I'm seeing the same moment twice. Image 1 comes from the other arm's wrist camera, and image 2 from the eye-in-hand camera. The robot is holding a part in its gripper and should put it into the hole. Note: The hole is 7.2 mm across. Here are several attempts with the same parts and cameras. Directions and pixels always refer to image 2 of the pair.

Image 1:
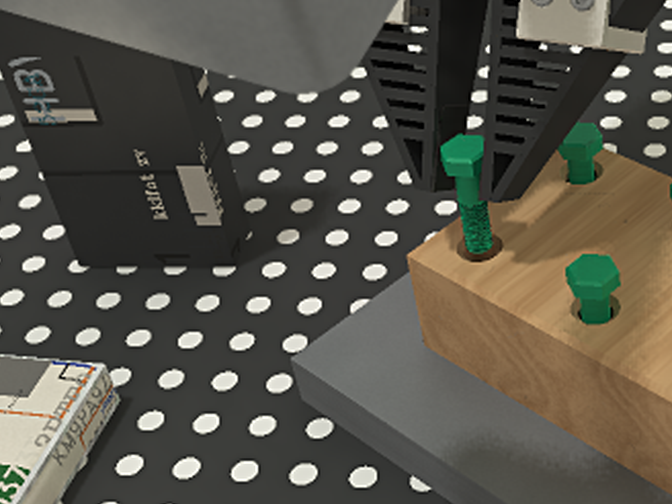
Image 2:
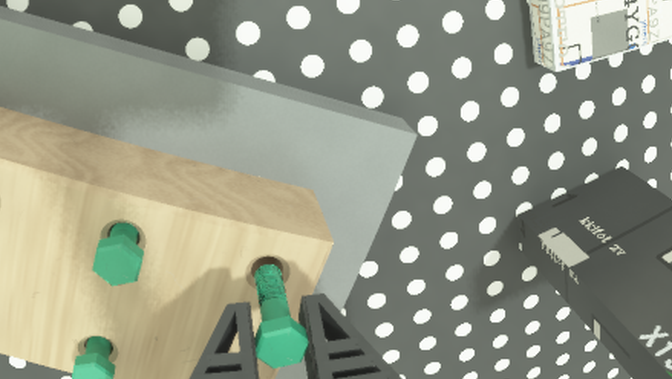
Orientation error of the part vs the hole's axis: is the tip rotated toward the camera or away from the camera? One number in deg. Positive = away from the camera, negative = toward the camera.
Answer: 0
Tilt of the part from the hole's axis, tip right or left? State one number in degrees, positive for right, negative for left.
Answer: 0
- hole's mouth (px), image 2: [267, 273]
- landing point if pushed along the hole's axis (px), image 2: [267, 273]

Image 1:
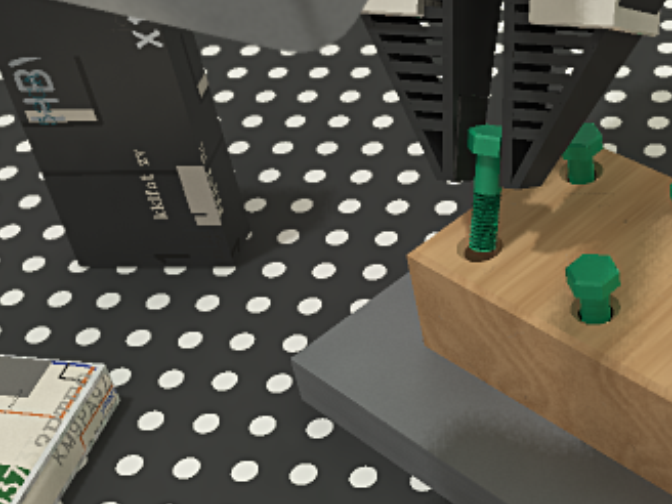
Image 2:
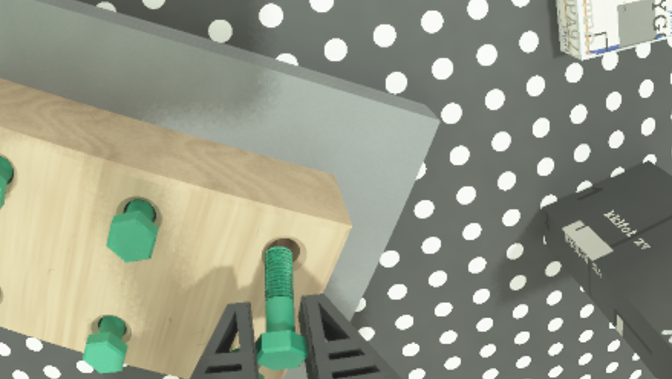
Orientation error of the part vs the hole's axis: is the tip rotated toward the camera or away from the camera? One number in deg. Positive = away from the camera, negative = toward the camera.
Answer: -21
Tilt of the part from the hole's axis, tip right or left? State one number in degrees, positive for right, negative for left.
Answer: 4
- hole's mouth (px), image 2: [284, 255]
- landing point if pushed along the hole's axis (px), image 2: [278, 251]

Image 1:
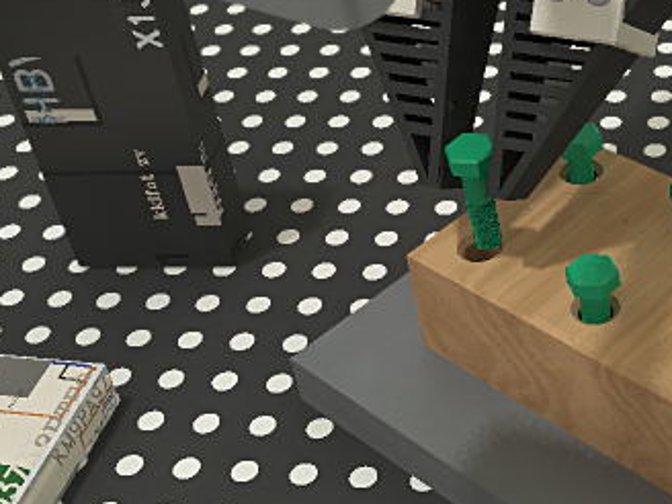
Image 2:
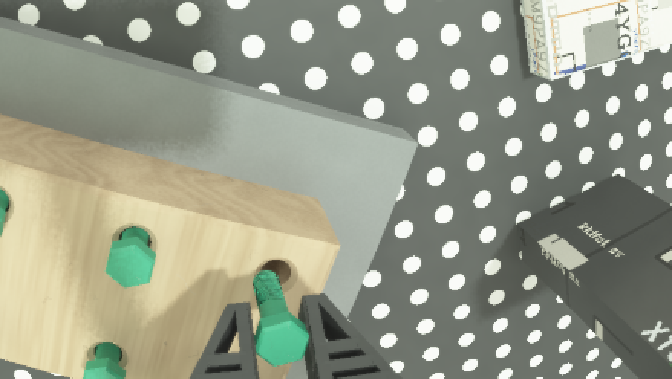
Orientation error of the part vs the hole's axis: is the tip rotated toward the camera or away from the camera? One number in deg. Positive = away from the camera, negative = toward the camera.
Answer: 3
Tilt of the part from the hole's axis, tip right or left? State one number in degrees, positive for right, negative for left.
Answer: -1
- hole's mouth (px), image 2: [276, 276]
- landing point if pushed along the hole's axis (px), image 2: [264, 275]

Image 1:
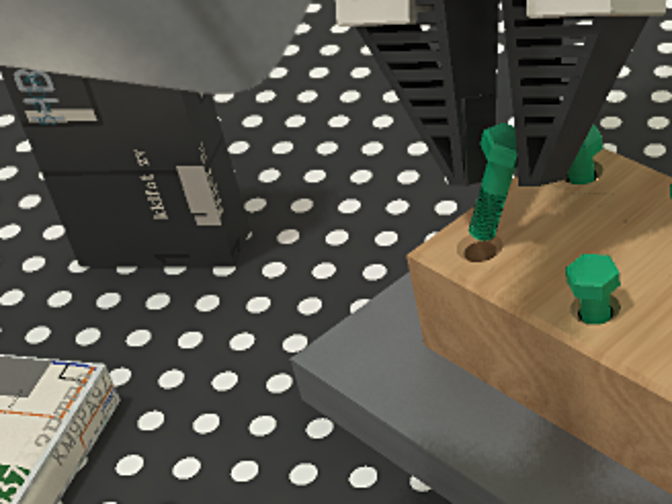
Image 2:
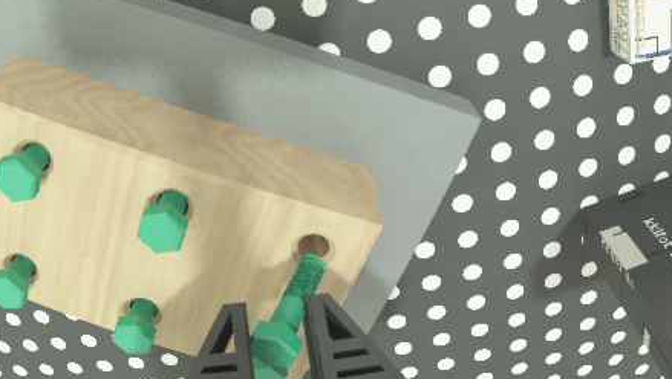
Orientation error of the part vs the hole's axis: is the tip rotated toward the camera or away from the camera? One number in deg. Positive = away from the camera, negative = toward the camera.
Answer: -7
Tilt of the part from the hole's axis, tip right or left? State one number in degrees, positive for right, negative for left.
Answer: 18
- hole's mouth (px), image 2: [313, 250]
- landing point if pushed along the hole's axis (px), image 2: [313, 256]

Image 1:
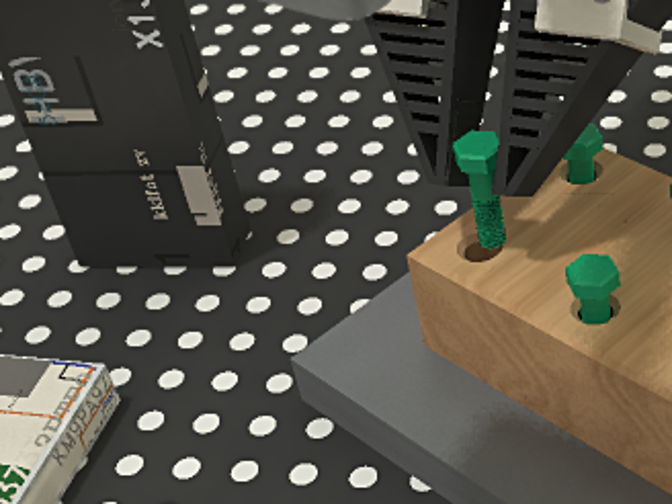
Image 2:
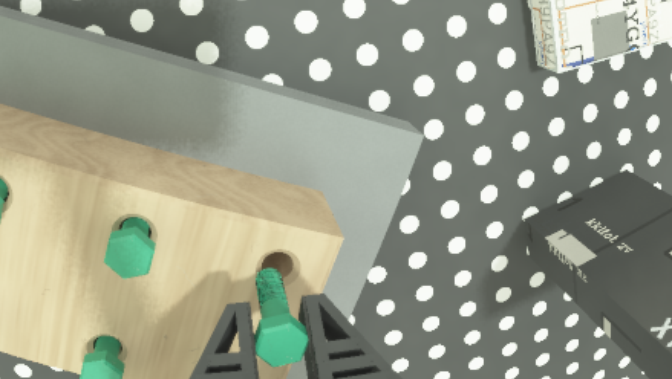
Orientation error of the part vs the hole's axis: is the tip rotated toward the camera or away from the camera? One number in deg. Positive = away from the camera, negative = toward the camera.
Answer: 1
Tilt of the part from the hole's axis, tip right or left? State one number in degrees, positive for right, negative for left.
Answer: 0
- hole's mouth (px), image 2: [278, 268]
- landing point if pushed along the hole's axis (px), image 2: [268, 276]
